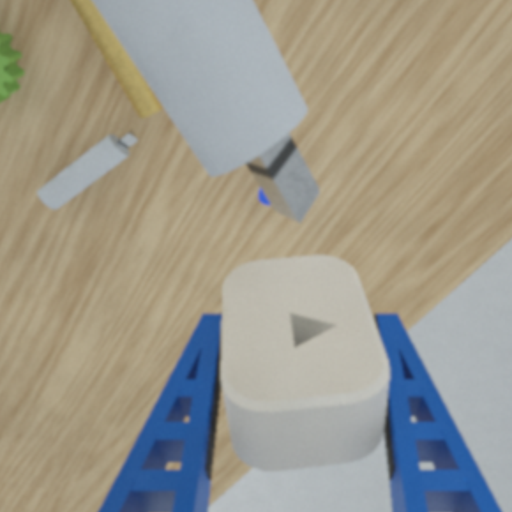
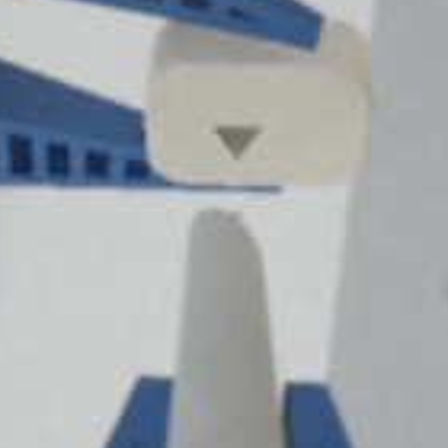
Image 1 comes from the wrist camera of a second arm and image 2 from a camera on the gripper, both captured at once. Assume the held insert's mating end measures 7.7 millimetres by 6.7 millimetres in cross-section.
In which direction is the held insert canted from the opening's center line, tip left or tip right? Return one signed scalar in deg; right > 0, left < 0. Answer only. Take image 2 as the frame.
-1
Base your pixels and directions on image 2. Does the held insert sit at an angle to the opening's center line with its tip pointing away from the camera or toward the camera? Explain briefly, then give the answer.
If it were straight, the held insert would be seen about 45° from end-on
It's seen about 20° from end-on
Its tail end leans 45 - 20 = 25° toward the camera, so its tip points away from the camera
=> away
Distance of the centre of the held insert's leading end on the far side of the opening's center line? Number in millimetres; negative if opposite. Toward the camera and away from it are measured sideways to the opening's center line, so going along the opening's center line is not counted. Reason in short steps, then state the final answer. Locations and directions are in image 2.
Image 2: tip at (225, 229), opening at (237, 138)
Image 1: tip at (299, 210), opening at (307, 328)
Let g be the gap along the axis, d the offset away from image 2's camera, and s the offset to the right in image 2
s ≈ -1.4 mm
In image 2 it looks 14.9 mm out along the axis: 0.63 g + 0.77 d = 14.9
In image 1 it looks -0.7 mm across the axis (right is positive): 1.0 d - 0.09 s = -0.7
Solving: g = 24.7 mm, d = -0.8 mm
=> -0.8
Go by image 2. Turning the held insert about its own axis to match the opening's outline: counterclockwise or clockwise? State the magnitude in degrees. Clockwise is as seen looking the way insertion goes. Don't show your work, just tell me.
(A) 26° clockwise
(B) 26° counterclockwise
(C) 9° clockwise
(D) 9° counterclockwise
A
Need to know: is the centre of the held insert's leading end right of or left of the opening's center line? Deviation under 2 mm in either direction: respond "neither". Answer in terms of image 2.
neither
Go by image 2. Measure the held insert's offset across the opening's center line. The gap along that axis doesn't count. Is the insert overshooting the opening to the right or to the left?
left
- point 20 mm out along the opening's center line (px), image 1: (304, 231)
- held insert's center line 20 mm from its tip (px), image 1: (228, 88)
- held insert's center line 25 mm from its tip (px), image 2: (226, 288)
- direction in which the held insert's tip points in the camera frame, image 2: [0.03, -0.39, 0.92]
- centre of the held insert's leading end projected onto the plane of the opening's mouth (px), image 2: (230, 134)
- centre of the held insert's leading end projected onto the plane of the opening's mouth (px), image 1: (303, 333)
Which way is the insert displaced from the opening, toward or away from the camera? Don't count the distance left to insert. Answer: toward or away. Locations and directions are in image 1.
toward
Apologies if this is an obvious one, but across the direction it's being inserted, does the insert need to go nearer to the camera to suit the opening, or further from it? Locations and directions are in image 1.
further
